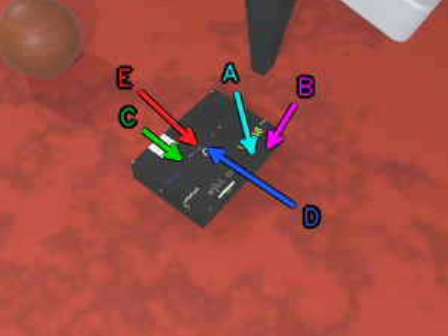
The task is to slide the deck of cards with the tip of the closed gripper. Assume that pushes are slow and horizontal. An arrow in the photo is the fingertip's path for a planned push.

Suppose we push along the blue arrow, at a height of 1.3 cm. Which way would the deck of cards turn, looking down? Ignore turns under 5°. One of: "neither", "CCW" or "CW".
neither
